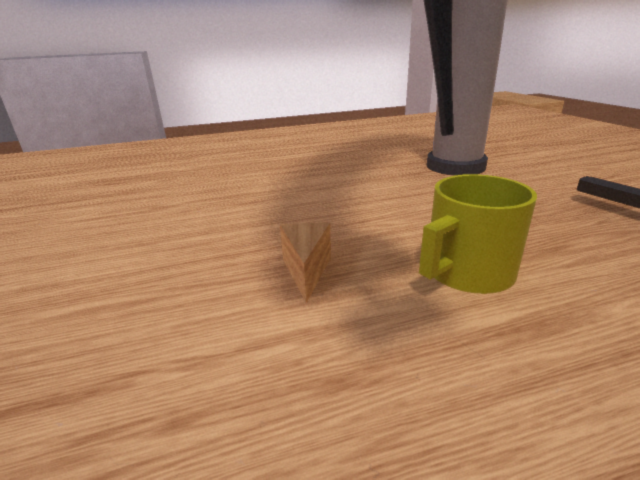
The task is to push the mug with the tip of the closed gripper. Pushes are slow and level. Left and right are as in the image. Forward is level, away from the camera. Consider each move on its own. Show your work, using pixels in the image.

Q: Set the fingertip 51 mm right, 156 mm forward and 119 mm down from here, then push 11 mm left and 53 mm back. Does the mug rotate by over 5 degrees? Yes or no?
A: Center of mass: (471, 239)
Path: (439, 216) to (443, 241)
Looking along the push, its line passes 23 mm right of the center of mass.
Pushing on the right turns it counterclockwise.
Answer: Yes

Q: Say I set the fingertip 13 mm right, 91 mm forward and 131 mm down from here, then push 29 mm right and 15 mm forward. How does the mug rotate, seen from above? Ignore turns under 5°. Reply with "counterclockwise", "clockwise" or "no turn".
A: Center of mass: (471, 239)
Path: (414, 261) to (442, 251)
Looking along the push, its line passes 18 mm left of the center of mass.
Pushing on the left turns it clockwise.
Answer: clockwise

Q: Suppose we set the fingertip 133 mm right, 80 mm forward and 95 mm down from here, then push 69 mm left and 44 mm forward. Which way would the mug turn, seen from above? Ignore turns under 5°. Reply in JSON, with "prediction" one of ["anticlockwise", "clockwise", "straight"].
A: Center of mass: (471, 239)
Path: (570, 225) to (466, 206)
Looking along the push, its line passes 25 mm right of the center of mass.
Pushing on the right turns it counterclockwise.
Answer: {"prediction": "anticlockwise"}

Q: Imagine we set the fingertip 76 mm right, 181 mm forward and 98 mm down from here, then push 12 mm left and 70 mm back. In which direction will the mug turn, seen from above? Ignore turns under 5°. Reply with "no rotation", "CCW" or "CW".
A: Center of mass: (471, 239)
Path: (458, 187) to (470, 216)
The line of the push goes through the center of mass.
That leaves almost no lever to turn it.
Answer: no rotation

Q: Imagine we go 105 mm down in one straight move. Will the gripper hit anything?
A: Path of the gripper's tip: (447, 135) to (427, 300)
Height above the table: 146 mm to 41 mm
Nothing is in the way.
Answer: No.
